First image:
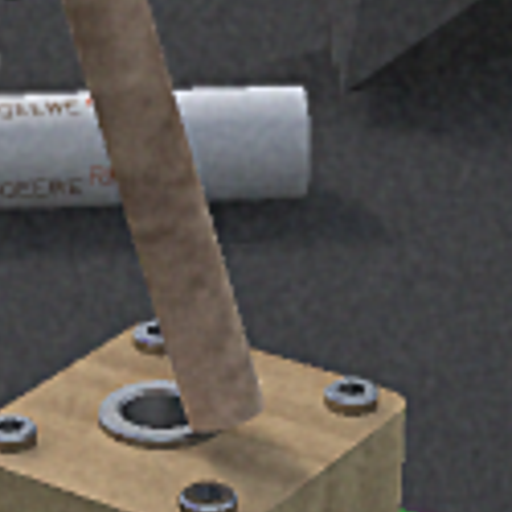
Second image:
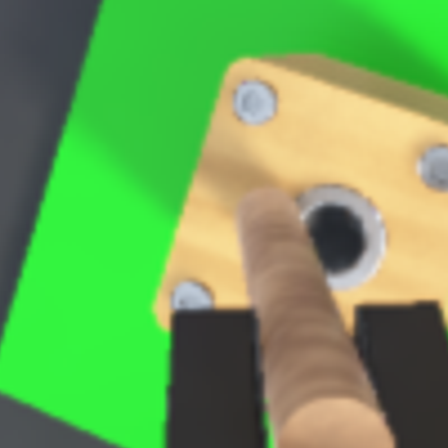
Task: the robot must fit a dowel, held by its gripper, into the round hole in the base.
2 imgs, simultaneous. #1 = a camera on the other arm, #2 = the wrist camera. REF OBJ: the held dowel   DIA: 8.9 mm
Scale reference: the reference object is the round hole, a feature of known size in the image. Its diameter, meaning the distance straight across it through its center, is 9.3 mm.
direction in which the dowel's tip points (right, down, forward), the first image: [0.30, 0.92, 0.25]
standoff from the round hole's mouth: 0.002 m
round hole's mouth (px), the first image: (161, 407)
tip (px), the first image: (227, 415)
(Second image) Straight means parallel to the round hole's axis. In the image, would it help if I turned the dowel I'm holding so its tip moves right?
Yes
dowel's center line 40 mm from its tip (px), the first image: (127, 79)
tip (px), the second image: (267, 219)
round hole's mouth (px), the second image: (331, 238)
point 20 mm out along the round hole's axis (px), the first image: (161, 248)
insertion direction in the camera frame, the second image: [0.33, 0.01, 0.94]
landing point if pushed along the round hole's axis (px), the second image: (270, 217)
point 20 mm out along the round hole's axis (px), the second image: (297, 265)
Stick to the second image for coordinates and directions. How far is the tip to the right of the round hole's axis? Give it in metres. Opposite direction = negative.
-0.009
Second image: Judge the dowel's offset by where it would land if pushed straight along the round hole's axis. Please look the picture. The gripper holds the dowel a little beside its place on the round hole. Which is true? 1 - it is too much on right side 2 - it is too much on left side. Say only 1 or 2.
2
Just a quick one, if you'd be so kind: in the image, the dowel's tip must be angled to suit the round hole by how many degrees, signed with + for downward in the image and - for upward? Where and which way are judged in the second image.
+4.2°
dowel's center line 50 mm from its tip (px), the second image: (300, 334)
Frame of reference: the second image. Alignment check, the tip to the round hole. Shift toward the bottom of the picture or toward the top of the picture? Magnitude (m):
down, 0.002 m
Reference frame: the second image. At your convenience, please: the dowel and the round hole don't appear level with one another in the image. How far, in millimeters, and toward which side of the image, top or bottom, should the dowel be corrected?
Toward the bottom, 2 mm
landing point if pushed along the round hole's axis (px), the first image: (227, 428)
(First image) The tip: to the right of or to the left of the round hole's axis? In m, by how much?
right, 0.008 m
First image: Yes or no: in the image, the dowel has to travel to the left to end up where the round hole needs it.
Yes
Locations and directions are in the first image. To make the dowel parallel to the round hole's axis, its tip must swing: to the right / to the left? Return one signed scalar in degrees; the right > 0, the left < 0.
-16.5
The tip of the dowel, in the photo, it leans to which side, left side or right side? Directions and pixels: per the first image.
right
